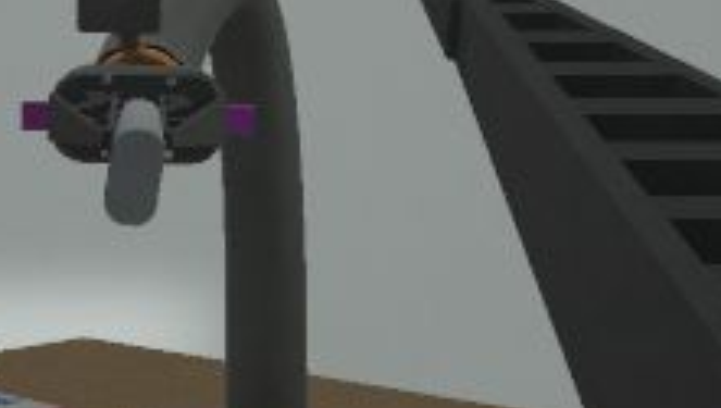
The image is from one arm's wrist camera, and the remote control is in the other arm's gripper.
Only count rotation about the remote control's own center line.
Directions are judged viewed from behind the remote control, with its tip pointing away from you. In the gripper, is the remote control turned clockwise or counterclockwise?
Counterclockwise
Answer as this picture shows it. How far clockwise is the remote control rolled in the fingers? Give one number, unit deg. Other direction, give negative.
7
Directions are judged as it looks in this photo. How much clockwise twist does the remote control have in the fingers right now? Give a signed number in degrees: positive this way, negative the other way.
7
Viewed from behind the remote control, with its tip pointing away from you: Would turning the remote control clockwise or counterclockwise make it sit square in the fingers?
Clockwise
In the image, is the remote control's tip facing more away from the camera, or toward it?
Toward
